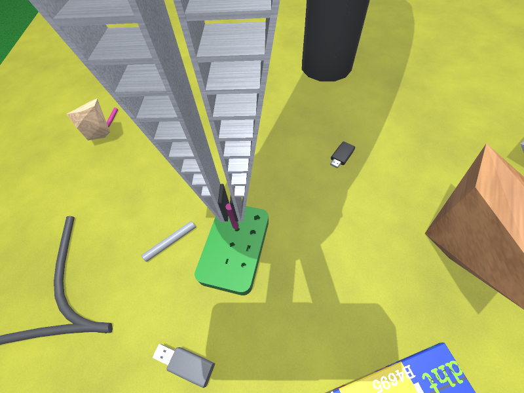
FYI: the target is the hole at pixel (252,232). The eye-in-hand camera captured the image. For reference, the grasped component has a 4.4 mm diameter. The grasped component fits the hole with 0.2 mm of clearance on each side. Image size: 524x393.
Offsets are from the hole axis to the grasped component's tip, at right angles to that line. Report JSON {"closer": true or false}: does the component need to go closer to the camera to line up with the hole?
{"closer": false}
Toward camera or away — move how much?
6.6 mm away from the camera.
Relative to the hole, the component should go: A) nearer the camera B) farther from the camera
B
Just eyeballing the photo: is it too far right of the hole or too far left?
It's too far left.
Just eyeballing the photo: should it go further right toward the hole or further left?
It should go further right.
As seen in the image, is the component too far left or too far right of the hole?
Too far left
